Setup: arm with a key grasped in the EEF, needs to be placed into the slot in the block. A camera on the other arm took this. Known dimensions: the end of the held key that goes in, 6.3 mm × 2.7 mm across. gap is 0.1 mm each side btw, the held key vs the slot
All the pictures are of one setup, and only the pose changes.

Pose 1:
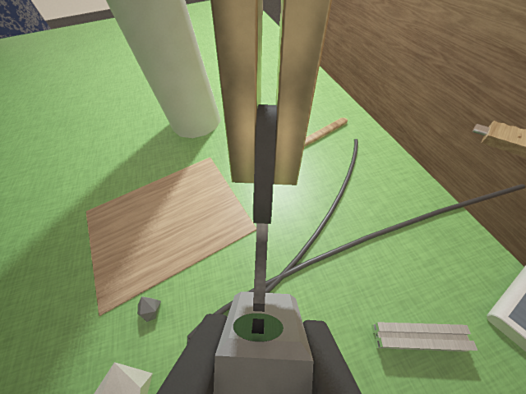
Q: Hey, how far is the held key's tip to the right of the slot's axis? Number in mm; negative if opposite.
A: 0.0
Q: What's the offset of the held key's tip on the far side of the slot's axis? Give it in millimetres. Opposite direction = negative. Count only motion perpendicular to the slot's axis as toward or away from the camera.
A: 0.0
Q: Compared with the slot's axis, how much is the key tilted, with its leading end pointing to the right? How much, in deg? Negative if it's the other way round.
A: 0
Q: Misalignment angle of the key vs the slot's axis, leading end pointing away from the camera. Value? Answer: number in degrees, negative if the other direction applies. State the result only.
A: 0
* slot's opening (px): [258, 326]

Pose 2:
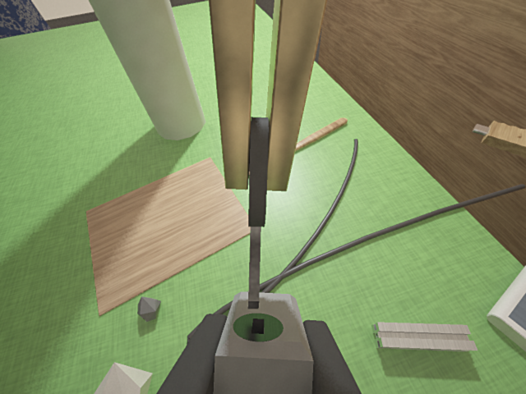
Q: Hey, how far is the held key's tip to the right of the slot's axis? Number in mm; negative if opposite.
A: -1.5
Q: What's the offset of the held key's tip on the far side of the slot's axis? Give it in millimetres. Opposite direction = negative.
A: 3.8
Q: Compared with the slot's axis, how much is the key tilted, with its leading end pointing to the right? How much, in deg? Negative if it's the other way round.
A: 1
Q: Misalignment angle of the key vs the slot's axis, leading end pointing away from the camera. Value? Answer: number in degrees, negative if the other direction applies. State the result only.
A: 0
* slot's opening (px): [258, 326]

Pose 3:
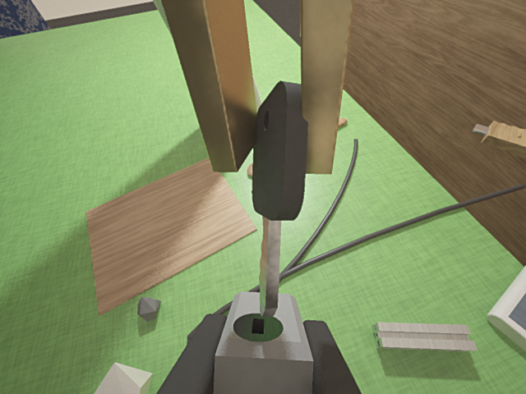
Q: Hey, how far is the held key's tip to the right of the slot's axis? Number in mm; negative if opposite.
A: 1.9
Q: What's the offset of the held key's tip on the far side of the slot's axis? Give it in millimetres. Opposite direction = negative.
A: -5.3
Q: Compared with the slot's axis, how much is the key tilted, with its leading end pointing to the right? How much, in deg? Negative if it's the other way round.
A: 0
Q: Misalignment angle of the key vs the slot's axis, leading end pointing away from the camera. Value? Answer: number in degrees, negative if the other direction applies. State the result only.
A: 2
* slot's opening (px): [258, 326]
